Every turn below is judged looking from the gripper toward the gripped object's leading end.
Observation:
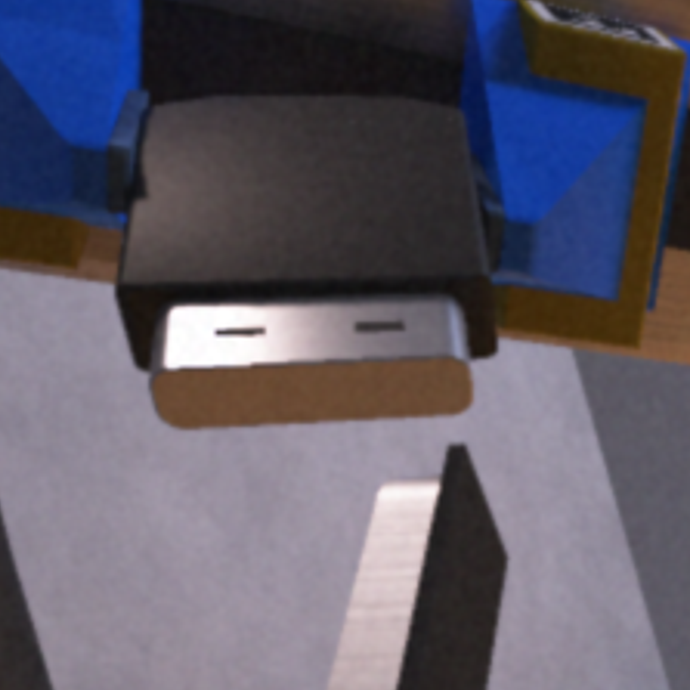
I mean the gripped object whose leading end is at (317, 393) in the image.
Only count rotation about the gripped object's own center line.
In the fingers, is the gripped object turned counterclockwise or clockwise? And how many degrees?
12° clockwise
